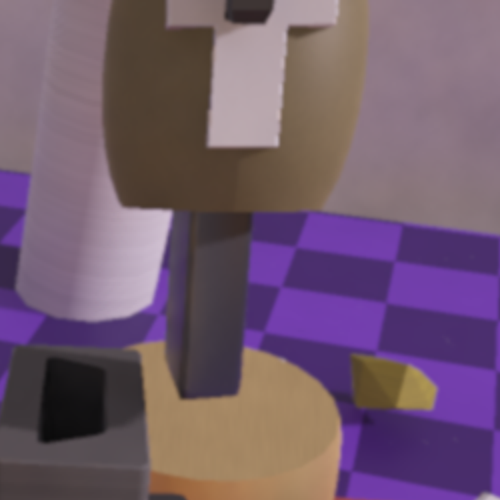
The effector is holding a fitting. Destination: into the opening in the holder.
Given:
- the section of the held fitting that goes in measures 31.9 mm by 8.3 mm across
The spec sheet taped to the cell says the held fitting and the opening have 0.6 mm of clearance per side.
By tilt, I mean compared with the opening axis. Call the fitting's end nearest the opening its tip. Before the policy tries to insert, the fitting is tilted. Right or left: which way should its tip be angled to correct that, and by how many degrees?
Left, 2 degrees
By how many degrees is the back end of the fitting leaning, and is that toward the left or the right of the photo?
2°, toward the left.
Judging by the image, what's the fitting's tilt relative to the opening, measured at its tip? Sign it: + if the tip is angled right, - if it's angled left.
2°
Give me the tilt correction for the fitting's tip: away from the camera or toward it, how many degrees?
Away from the camera, 11°
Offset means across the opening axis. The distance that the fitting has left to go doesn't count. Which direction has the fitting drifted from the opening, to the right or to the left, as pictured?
It has drifted to the right.
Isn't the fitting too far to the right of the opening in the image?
Yes
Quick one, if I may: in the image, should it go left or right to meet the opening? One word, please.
left
